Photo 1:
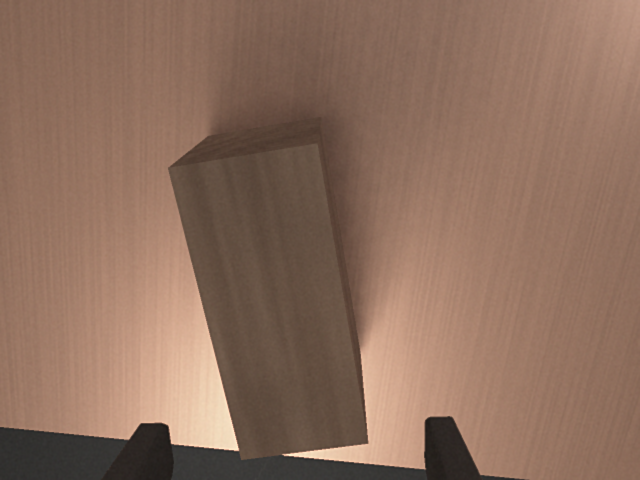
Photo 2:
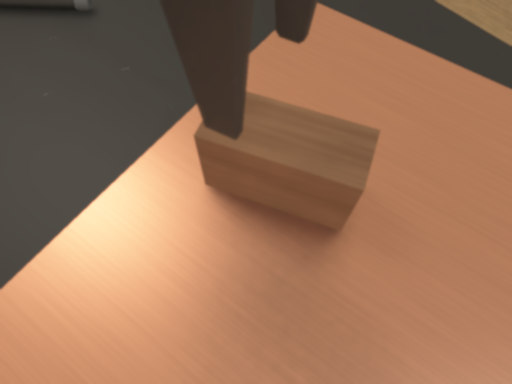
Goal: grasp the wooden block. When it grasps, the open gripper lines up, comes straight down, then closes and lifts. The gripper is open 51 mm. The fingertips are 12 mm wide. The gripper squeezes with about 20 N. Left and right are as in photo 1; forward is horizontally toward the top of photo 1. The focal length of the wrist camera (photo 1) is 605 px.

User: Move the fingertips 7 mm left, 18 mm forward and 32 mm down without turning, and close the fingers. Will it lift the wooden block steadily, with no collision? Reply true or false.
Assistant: false

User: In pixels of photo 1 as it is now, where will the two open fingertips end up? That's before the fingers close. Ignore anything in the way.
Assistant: [168, 297] and [379, 291]

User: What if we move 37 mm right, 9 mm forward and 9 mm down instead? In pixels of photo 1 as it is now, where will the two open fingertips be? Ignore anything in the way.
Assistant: [354, 385] and [600, 379]

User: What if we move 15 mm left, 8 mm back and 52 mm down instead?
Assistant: [165, 352] and [342, 347]

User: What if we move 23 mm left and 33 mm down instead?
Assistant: [114, 361] and [314, 356]

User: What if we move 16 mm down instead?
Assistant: [189, 398] and [414, 393]
